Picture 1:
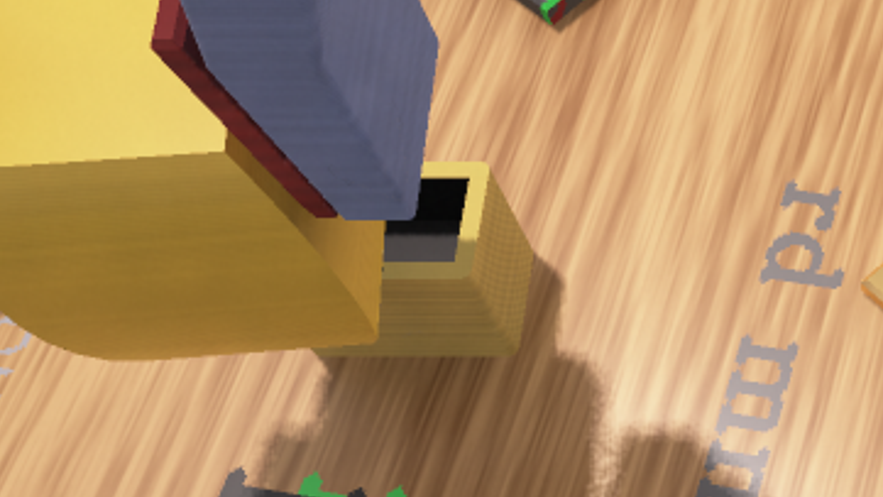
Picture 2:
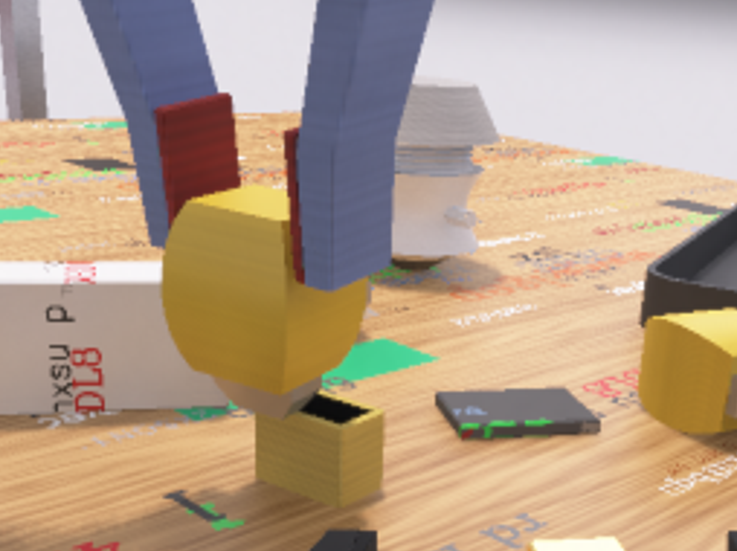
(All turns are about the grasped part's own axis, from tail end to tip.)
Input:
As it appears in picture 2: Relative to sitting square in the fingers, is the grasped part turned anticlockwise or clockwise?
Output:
Anticlockwise

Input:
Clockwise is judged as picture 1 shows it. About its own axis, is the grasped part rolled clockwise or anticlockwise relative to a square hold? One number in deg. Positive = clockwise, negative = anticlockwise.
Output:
-6

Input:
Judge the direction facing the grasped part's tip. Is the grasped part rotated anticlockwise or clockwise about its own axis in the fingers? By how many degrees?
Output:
Clockwise, 6 deg
